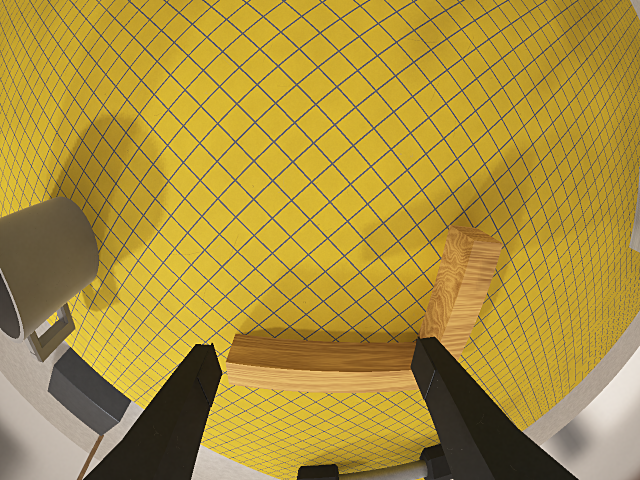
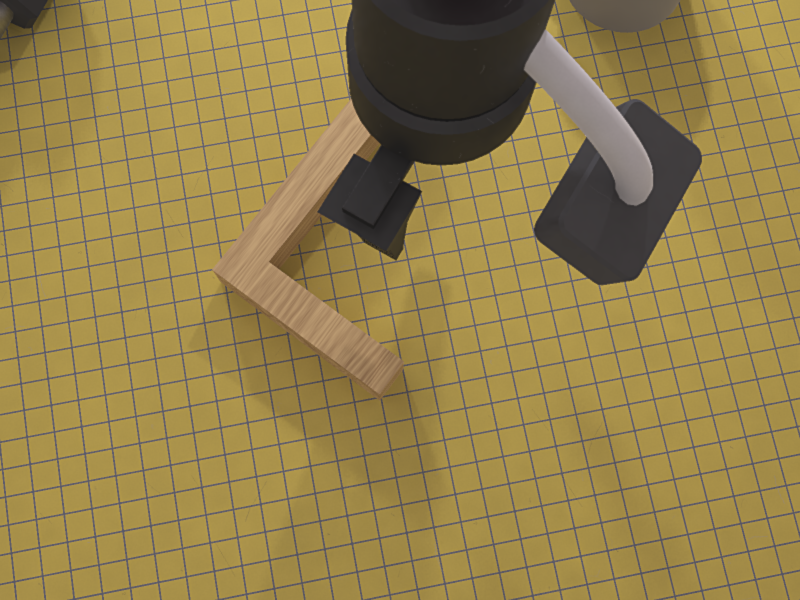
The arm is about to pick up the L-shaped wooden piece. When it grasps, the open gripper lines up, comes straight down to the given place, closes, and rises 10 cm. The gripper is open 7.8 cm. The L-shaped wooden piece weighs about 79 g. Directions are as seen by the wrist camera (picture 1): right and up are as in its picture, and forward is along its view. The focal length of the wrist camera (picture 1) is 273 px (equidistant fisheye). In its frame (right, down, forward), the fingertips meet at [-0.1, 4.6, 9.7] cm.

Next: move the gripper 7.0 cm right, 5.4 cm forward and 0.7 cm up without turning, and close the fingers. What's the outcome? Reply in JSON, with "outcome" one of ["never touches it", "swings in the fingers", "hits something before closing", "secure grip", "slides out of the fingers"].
{"outcome": "secure grip"}

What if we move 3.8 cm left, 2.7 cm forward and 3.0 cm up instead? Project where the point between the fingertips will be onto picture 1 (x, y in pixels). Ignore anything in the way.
[236, 274]

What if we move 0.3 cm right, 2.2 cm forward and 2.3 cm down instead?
[322, 383]

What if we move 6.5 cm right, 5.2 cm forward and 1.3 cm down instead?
[425, 337]

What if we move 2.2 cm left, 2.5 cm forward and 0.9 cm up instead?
[270, 319]

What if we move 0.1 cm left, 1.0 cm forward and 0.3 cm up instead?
[313, 344]

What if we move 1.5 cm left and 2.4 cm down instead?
[280, 409]

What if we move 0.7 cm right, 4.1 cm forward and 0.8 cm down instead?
[330, 342]

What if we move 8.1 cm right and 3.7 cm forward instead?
[460, 321]
